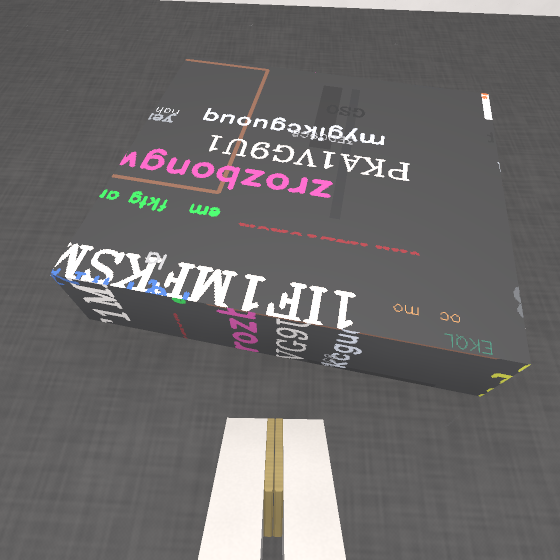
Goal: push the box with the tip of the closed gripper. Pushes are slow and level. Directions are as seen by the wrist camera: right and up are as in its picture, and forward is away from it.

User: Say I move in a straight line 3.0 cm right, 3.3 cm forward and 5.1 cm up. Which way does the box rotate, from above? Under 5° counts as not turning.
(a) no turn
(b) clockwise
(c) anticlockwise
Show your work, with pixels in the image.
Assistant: The push goes from [274, 438] to [347, 284].
In the image, it goes mostly up.
The center of mass is at [307, 195]. Projected to the push's height, it's at [306, 207].
The push's line passes right of the center of mass.
Pushing up, right of the center of mass, turns it counterclockwise.
Answer: c

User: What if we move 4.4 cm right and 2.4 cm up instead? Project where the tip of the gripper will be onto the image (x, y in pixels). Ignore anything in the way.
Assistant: [406, 364]

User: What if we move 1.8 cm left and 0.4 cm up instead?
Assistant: [220, 425]

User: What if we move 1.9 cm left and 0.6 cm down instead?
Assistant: [218, 455]

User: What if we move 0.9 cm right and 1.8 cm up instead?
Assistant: [302, 384]

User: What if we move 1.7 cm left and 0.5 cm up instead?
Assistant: [223, 422]
